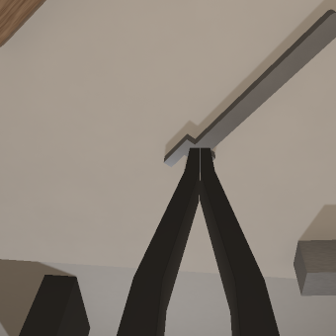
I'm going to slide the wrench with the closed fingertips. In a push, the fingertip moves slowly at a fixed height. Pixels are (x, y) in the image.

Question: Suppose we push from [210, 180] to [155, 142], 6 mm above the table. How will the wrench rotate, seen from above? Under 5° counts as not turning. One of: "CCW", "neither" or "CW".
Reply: CW

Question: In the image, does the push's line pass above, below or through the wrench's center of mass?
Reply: Below it

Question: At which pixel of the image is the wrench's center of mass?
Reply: [238, 111]

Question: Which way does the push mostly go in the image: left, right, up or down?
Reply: left
